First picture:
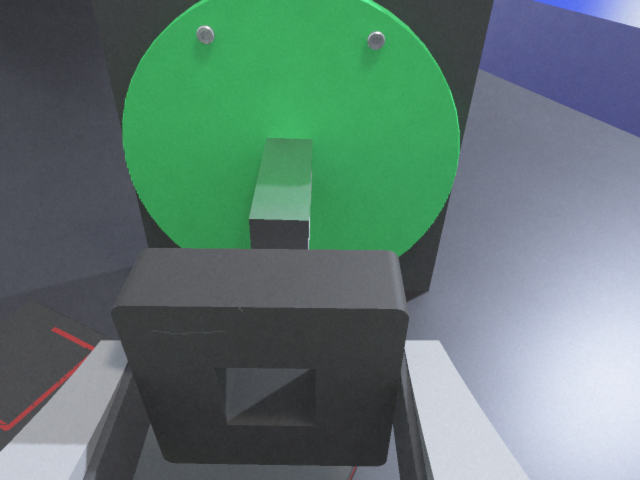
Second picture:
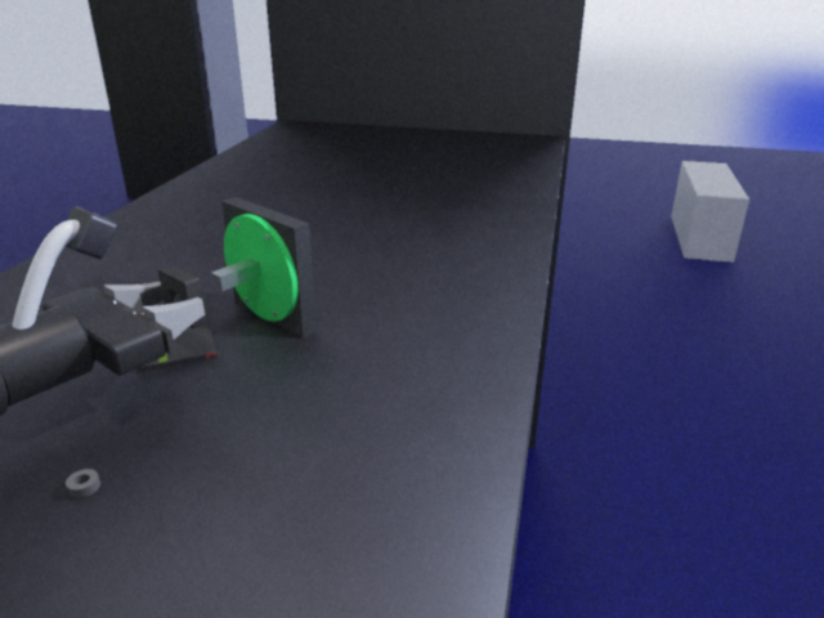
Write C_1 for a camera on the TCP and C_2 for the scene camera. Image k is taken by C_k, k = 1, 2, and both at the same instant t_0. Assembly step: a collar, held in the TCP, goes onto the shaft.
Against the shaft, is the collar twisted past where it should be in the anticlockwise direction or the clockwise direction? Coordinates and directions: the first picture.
anticlockwise
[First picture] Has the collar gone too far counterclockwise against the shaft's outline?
Yes
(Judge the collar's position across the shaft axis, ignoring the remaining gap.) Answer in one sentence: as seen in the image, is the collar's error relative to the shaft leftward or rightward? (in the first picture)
Its error is rightward.
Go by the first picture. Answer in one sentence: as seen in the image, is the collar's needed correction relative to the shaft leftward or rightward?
Its needed correction is leftward.
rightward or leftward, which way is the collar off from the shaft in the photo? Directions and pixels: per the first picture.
rightward
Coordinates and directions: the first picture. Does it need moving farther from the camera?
No.
